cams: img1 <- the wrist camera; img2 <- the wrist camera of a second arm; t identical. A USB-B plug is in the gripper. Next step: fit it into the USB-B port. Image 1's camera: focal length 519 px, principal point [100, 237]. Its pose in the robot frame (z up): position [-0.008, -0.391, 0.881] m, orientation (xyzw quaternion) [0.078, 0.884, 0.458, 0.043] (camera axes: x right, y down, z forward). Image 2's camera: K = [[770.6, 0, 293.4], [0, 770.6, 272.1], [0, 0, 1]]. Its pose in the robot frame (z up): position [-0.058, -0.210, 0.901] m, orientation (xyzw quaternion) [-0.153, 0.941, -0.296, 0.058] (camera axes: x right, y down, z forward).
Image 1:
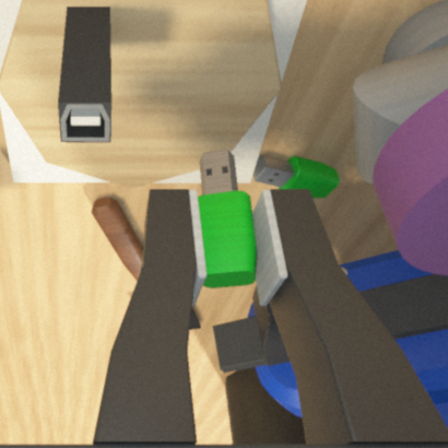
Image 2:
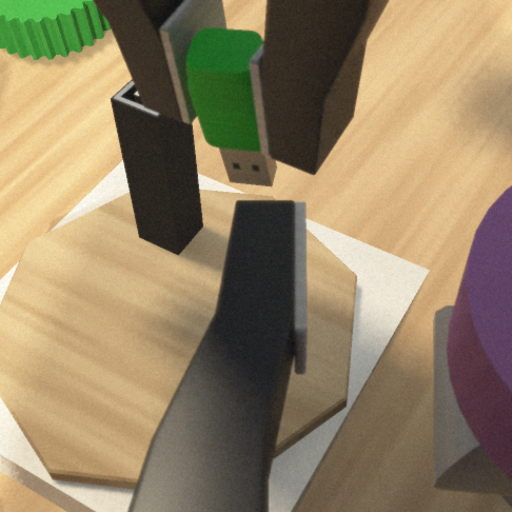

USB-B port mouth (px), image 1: [85, 123]
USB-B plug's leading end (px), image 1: [216, 159]
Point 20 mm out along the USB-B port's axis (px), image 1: [83, 187]
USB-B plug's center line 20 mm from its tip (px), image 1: [223, 235]
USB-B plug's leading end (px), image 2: [255, 169]
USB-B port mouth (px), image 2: [149, 93]
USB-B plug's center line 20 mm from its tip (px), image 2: [236, 96]
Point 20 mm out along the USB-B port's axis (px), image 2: [135, 4]
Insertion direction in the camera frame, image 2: [-0.02, 0.63, 0.78]
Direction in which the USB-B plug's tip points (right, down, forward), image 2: [0.11, 0.47, 0.88]
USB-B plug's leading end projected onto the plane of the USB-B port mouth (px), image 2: [255, 173]
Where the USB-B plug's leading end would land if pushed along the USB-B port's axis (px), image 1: [216, 155]
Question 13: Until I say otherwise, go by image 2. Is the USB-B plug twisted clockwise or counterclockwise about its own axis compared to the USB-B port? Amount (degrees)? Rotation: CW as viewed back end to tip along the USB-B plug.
17° counterclockwise
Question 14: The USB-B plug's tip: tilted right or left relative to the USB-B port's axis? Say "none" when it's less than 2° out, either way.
Right
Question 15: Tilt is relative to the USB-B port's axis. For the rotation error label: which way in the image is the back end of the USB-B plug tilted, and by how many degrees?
Left, 9°
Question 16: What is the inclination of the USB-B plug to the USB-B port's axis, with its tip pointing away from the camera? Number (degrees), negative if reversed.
10
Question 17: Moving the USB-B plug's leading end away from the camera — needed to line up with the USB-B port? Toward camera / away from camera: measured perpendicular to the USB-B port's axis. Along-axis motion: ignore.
Yes
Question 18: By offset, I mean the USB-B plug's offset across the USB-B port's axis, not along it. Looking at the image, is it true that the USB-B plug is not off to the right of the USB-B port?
No
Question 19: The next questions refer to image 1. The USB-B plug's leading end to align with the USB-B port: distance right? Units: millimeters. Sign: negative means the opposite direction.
-29.0
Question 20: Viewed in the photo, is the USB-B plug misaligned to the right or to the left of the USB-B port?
Right
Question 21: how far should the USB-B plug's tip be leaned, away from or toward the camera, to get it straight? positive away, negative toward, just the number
+13°
